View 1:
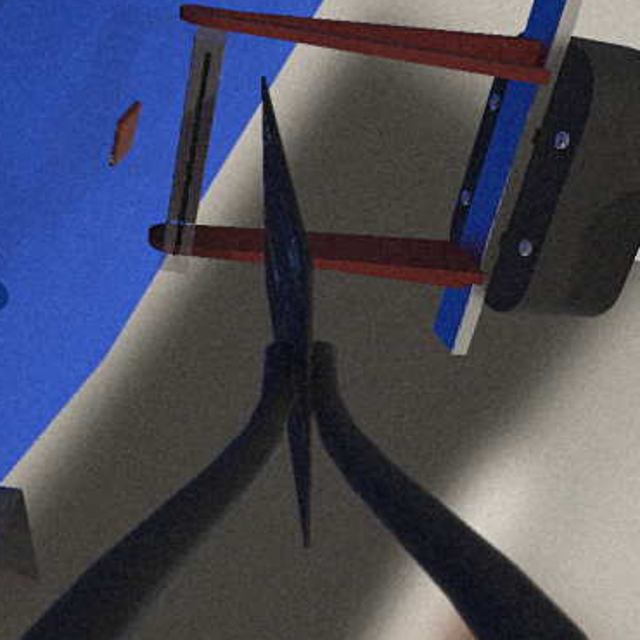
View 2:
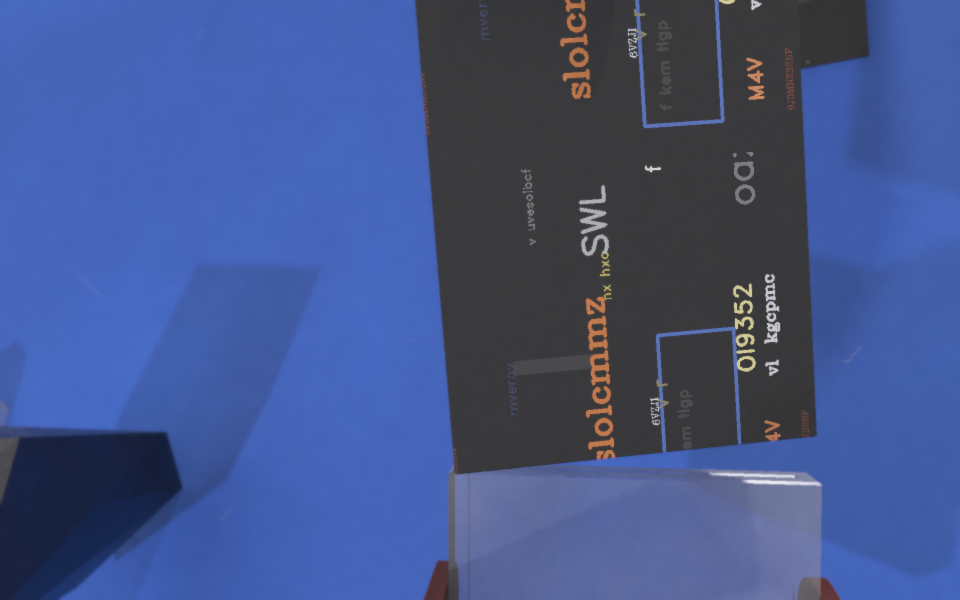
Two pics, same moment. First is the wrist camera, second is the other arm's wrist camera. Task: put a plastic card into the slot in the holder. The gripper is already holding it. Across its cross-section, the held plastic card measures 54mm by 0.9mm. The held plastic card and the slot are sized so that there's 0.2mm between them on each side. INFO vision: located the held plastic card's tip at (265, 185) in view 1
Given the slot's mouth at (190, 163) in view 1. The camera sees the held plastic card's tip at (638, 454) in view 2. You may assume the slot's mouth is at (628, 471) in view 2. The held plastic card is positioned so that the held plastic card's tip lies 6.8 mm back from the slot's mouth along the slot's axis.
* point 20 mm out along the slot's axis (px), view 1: (184, 190)
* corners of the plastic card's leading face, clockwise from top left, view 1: (261, 81), (265, 81), (268, 276), (265, 276)
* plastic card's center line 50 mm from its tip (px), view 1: (285, 295)
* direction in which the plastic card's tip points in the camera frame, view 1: [-0.11, -0.48, 0.87]
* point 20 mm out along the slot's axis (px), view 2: (629, 353)
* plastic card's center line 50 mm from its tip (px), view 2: (616, 107)
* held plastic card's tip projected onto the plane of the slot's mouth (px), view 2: (638, 501)
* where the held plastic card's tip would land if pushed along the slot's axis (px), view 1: (264, 176)
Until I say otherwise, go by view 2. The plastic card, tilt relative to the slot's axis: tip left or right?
right
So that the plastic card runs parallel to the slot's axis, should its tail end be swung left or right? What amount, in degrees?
right, 4 degrees
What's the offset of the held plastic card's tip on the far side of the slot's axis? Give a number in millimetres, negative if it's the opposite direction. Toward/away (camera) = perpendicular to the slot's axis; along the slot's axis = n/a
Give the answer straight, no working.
-18.5
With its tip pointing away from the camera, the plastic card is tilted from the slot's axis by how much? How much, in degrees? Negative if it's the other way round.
5
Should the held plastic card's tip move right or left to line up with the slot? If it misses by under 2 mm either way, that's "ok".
ok
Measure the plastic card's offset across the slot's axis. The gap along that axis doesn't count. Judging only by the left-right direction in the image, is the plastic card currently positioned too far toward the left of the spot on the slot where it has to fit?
No
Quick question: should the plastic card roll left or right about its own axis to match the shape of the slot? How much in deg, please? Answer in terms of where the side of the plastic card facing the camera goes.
left, 12 degrees
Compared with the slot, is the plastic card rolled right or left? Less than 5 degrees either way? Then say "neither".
right
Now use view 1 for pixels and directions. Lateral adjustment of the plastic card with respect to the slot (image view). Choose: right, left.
Left
